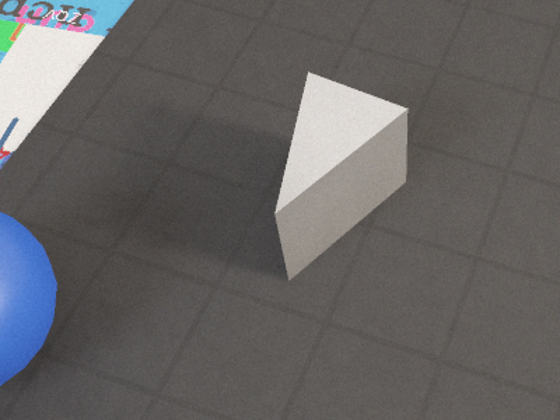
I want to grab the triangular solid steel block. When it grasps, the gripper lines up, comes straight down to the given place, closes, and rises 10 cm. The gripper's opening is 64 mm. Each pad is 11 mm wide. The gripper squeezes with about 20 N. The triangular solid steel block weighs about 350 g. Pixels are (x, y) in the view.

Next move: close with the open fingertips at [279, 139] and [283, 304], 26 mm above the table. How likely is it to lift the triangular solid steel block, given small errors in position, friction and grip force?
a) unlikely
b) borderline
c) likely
b
